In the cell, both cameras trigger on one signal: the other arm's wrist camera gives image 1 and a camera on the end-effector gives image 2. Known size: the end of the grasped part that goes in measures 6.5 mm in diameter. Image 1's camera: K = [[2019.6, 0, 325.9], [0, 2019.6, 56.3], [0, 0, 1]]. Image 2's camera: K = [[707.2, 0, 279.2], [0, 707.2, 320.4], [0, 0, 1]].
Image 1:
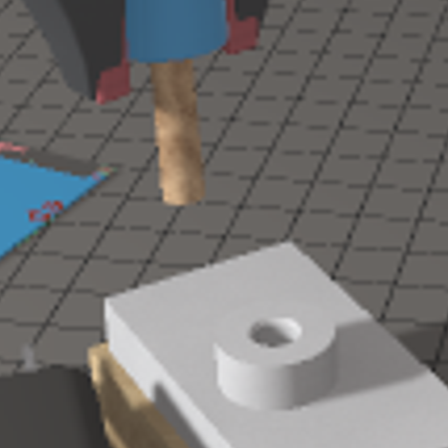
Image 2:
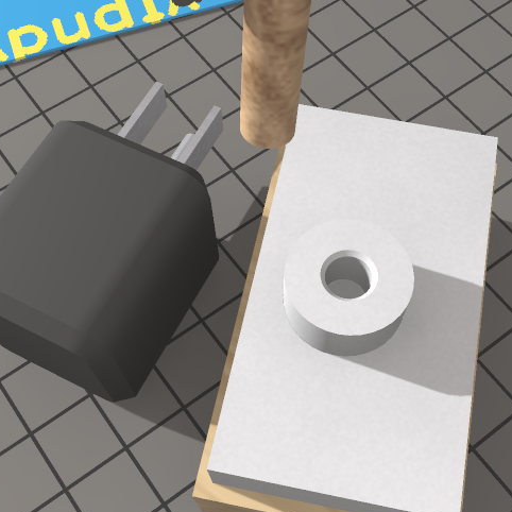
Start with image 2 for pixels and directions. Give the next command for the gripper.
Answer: Tilt the grasped part's top 3° left and 8° toward the camera, pivoting on its tip. Move the grasped part 12.4 mm right and 3.9 mm toward the camera. Then push it straight in.
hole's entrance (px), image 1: (275, 331)
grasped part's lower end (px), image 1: (184, 196)
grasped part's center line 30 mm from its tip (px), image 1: (166, 8)
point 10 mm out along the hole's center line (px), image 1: (272, 278)
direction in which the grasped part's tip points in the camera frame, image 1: [0.07, 0.95, 0.30]
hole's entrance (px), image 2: (349, 275)
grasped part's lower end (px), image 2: (267, 128)
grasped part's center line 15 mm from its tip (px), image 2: (276, 14)
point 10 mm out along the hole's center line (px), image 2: (356, 241)
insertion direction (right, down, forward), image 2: [-0.01, 0.39, 0.92]
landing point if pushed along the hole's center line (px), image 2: (269, 244)
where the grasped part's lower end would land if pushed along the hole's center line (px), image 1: (196, 347)

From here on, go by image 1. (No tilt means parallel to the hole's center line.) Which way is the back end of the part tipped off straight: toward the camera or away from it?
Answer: The back end is tipped away from the camera.
